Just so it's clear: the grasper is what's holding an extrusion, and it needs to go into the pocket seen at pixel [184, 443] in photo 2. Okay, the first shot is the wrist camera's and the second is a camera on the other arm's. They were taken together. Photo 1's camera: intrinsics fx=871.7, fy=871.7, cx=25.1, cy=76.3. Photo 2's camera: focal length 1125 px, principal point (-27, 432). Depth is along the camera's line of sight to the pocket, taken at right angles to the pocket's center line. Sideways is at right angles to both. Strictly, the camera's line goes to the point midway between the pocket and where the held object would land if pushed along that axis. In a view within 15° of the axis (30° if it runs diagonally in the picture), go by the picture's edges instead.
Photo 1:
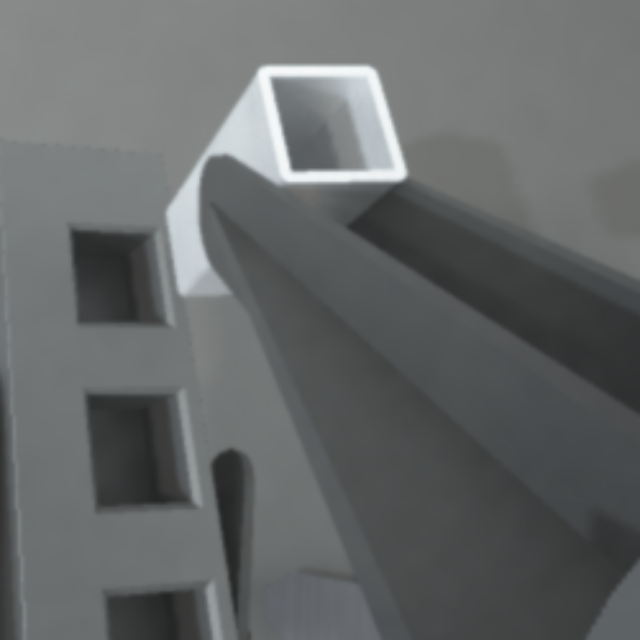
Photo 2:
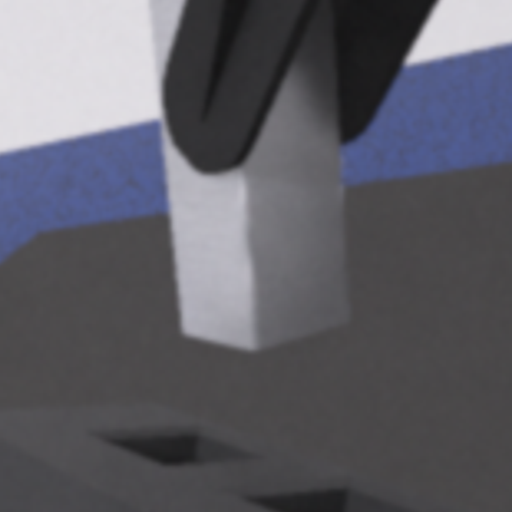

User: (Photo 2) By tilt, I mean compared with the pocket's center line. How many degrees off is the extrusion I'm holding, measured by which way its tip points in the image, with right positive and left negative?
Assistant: 10.0°
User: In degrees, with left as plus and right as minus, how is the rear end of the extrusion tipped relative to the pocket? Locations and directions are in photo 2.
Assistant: +10.0°
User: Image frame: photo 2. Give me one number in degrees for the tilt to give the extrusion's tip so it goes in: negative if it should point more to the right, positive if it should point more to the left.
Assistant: +10.0°
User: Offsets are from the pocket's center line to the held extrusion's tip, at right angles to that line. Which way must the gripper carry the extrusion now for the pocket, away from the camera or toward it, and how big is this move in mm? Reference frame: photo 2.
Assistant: Toward the camera, 9.0 mm.
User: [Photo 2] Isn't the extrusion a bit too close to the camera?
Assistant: No
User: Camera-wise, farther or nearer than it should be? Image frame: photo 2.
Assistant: Farther
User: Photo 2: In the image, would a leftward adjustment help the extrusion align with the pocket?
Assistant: Yes
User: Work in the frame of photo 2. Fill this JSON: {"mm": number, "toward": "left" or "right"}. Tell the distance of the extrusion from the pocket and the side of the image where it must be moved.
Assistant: {"mm": 11.1, "toward": "left"}
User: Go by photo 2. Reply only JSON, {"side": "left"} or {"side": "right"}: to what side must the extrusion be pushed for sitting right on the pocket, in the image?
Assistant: {"side": "left"}
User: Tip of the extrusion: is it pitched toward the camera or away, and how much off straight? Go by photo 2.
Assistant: Away, 8.5°
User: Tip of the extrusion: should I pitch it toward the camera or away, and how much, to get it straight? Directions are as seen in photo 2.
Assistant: Toward, 8.5°
